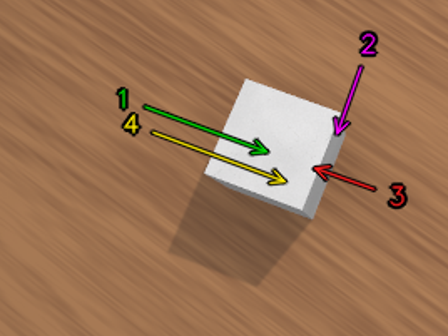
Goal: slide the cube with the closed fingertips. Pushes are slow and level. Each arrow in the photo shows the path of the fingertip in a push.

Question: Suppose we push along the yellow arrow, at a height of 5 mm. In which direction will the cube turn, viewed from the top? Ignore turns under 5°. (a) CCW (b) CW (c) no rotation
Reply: a
